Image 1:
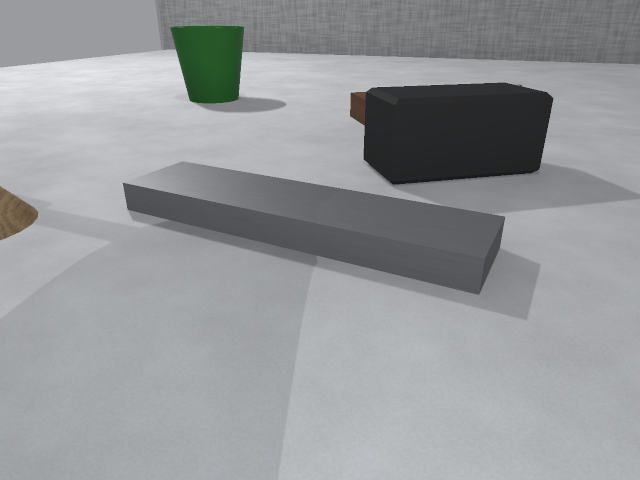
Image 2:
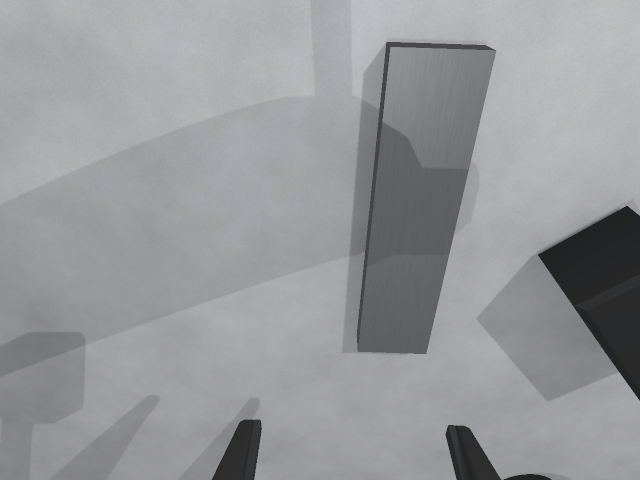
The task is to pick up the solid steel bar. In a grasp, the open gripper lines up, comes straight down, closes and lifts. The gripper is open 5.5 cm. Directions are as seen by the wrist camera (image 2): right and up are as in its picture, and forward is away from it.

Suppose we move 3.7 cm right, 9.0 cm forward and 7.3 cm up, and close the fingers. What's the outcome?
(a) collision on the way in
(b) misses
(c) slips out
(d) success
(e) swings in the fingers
d
